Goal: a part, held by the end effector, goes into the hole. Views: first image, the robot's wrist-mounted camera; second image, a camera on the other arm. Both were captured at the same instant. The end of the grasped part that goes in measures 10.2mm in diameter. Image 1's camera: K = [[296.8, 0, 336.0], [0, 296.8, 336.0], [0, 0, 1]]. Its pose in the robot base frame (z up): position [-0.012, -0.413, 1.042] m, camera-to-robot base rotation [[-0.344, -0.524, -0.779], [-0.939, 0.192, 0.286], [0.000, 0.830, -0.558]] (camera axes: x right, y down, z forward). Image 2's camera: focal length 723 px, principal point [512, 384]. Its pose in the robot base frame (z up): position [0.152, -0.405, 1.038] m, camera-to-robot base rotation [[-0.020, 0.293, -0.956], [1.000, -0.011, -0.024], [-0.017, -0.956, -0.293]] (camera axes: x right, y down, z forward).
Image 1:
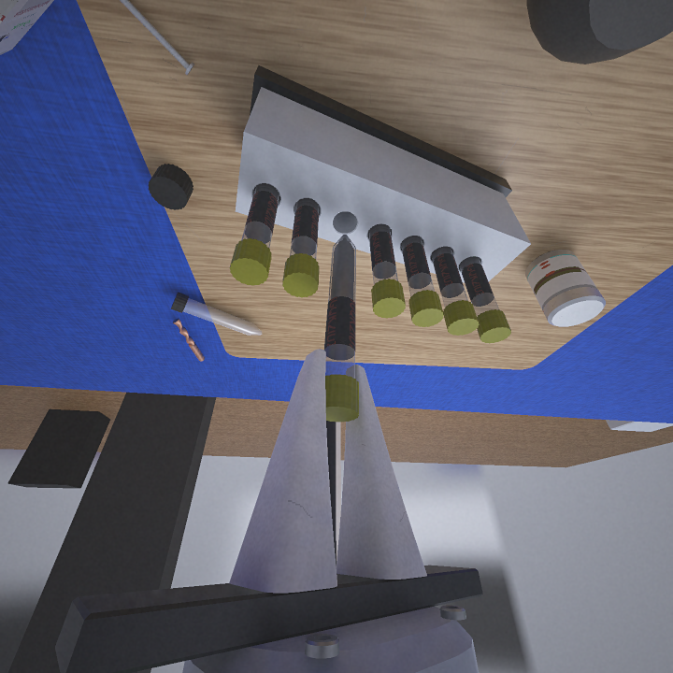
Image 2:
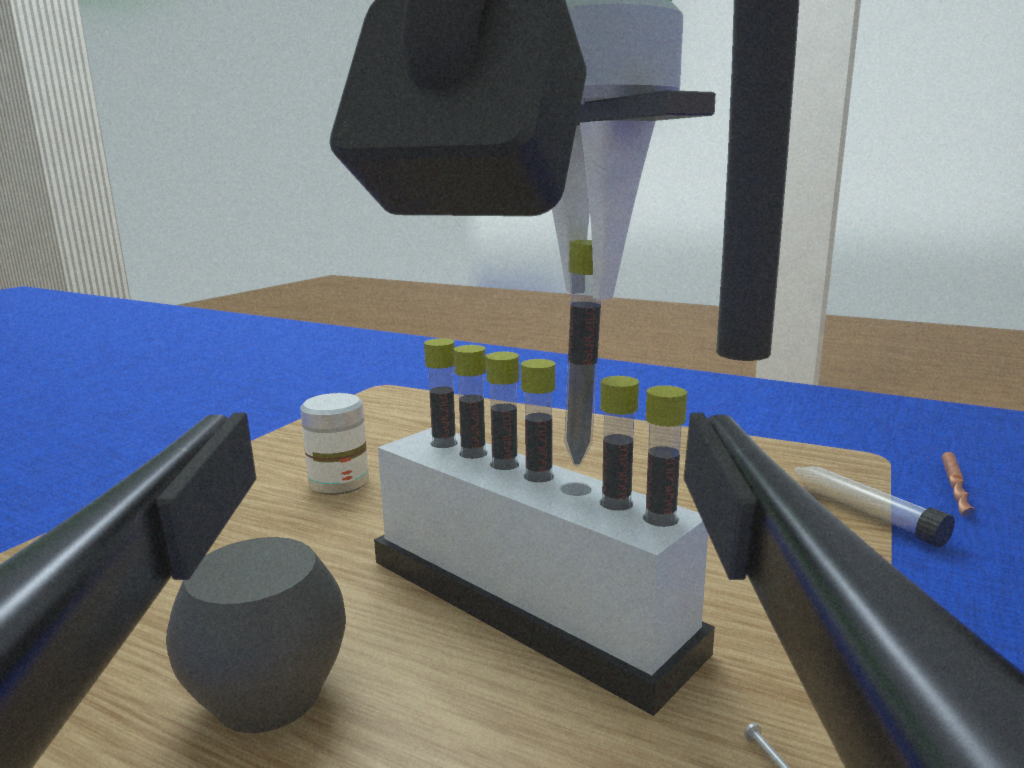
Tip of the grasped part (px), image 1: [344, 236]
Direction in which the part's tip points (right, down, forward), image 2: [-0.02, 0.95, 0.32]
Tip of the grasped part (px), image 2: [577, 465]
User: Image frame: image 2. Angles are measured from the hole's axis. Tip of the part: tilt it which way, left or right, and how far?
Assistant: 2° to the right
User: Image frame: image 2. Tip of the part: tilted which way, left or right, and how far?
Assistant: 2° to the left
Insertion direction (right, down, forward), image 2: [0.02, 0.96, 0.29]
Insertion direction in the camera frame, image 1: [0.00, -0.83, 0.56]
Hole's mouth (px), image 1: [344, 223]
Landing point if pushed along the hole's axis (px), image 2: [576, 488]
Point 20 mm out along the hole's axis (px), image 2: [576, 438]
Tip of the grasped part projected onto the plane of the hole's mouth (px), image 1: [344, 223]
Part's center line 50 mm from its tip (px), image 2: [584, 332]
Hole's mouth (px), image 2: [576, 488]
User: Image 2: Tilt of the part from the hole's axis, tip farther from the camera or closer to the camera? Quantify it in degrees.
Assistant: Farther, 1°
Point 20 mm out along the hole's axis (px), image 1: [345, 252]
